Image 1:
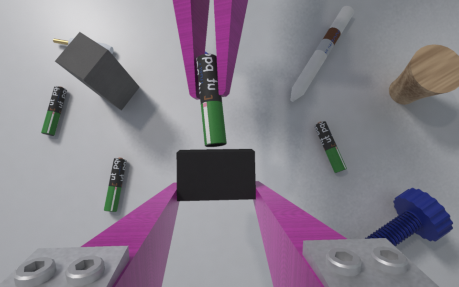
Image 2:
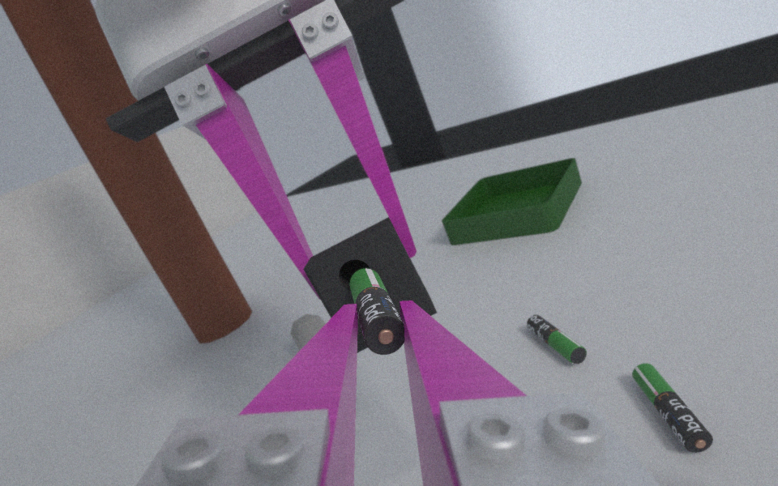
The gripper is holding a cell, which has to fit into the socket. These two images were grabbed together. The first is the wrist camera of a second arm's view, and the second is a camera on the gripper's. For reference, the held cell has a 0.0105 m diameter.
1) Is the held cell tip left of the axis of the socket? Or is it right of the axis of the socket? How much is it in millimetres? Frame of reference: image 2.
Right, 3 mm
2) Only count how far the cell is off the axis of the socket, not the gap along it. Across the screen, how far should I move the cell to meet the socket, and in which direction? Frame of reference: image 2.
3 mm to the left
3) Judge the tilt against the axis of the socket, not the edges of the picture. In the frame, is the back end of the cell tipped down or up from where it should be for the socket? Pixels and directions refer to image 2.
down
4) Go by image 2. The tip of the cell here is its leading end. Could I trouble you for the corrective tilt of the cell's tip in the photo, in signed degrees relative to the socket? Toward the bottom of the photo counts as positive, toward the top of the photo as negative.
+3°
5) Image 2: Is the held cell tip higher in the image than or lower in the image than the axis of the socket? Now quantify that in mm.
Lower, 2 mm
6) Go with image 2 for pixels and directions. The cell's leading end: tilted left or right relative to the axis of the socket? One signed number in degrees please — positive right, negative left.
-7
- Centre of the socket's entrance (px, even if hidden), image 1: (220, 149)
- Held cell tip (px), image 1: (215, 145)
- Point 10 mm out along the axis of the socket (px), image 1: (219, 128)
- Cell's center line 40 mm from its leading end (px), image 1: (207, 65)
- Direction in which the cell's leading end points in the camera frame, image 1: [0.11, 0.98, -0.14]
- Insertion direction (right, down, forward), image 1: [0.02, 1.00, -0.05]
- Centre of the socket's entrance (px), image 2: (355, 275)
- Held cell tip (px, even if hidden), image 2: (365, 283)
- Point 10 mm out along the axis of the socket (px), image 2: (354, 283)
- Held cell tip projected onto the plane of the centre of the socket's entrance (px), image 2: (365, 281)
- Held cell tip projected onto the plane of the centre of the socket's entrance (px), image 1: (215, 150)
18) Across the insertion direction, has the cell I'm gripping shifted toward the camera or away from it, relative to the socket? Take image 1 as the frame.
It has shifted away from the camera.
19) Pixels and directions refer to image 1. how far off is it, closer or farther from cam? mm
farther, 3 mm
